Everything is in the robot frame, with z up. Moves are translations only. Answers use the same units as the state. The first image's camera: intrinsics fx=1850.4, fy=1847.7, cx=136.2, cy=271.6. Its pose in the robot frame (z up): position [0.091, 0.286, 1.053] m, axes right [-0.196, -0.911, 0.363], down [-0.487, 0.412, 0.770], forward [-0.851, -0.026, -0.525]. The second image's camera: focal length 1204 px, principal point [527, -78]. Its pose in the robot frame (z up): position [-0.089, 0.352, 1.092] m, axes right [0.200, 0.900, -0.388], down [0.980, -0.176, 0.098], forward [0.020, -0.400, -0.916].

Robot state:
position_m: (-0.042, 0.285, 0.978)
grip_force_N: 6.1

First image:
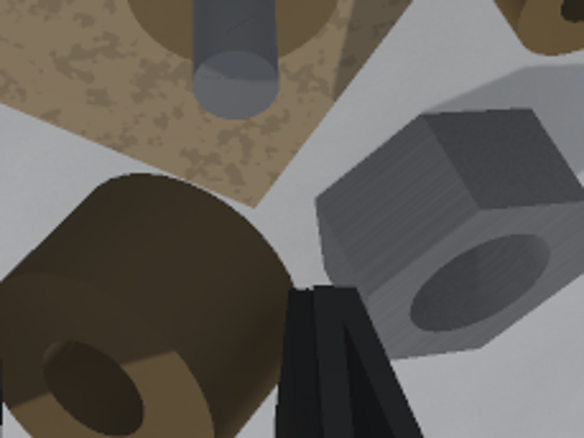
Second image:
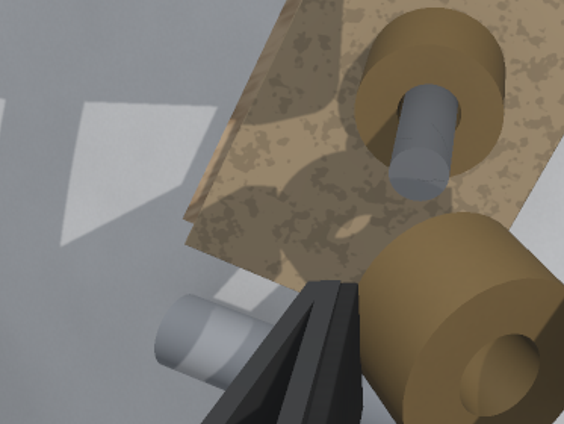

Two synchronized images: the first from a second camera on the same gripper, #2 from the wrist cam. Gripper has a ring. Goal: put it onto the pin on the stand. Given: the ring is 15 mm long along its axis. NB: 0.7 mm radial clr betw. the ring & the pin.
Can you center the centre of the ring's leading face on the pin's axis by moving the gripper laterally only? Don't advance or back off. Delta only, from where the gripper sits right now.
(-0.001, -0.004, 0.002)
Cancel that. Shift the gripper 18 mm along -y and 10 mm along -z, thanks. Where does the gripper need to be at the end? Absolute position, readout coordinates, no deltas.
(-0.042, 0.267, 0.968)
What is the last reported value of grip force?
6.1 N
